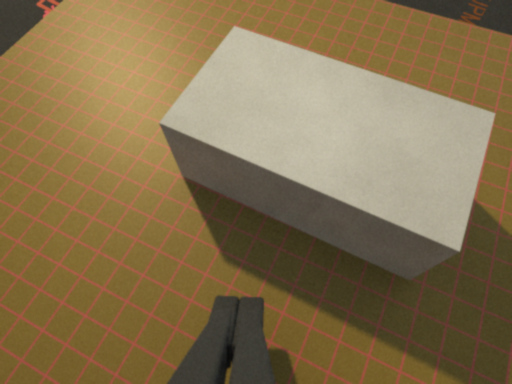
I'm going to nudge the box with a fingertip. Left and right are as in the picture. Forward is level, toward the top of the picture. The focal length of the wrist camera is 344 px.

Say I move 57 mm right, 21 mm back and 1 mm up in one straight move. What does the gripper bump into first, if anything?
Nothing

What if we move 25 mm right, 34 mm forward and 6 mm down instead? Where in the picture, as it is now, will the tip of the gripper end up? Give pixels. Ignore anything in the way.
(297, 230)

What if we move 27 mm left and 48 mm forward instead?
(183, 196)
